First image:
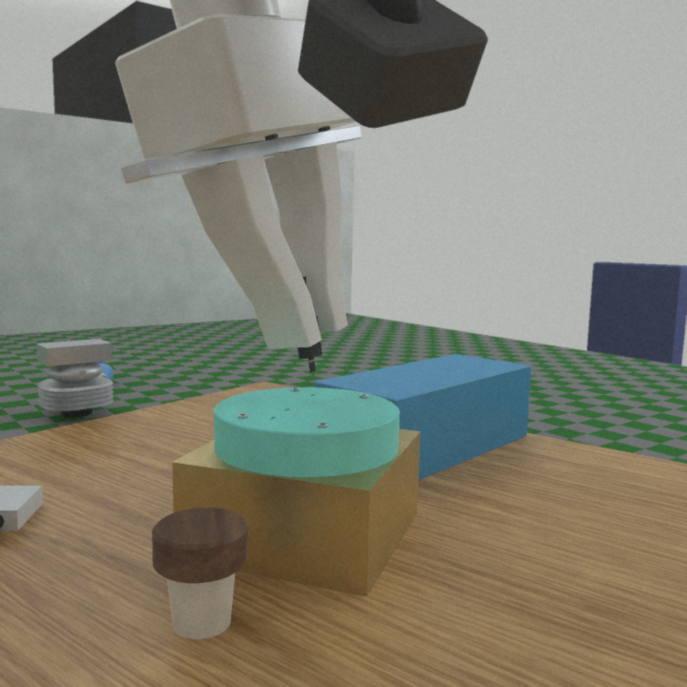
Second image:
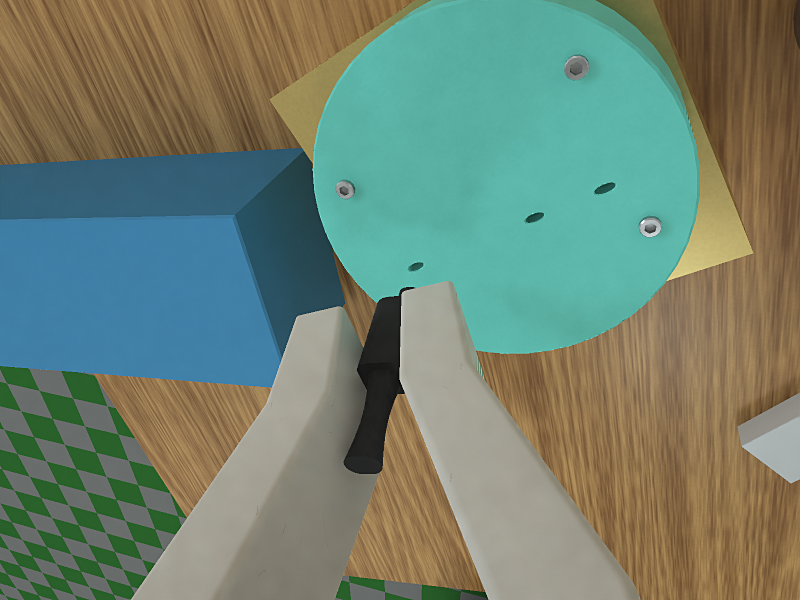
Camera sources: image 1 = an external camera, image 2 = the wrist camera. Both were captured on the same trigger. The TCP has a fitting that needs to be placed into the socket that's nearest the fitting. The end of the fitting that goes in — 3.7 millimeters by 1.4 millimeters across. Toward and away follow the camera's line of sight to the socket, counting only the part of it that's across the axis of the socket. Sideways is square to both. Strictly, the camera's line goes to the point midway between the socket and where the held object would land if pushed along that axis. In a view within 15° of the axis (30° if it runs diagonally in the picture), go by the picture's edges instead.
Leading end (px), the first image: (312, 371)
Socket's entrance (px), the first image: (313, 394)
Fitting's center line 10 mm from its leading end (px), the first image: (309, 349)
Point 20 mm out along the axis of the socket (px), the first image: (313, 350)
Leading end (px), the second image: (408, 289)
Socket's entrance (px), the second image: (415, 267)
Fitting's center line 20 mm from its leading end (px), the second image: (389, 361)
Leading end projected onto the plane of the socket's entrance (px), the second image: (421, 262)
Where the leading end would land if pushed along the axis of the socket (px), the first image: (312, 395)
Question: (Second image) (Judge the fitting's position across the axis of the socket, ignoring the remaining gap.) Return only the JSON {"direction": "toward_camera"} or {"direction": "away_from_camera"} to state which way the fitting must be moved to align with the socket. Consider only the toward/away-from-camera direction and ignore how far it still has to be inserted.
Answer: {"direction": "away_from_camera"}
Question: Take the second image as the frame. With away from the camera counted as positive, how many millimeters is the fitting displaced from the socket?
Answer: -2 mm
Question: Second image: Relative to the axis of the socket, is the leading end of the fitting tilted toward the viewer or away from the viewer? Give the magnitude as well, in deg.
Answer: 4.9 deg toward
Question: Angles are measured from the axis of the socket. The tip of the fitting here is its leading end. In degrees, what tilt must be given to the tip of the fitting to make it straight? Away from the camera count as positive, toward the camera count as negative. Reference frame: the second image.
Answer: +4.9°
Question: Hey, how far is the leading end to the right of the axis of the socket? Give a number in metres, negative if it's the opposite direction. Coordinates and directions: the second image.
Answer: 0.001
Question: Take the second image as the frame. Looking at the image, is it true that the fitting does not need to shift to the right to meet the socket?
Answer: Yes
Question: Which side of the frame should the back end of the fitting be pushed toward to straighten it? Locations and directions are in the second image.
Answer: Left
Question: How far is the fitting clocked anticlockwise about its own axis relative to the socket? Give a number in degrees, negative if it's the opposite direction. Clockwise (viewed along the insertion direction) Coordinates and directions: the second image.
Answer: -18.7
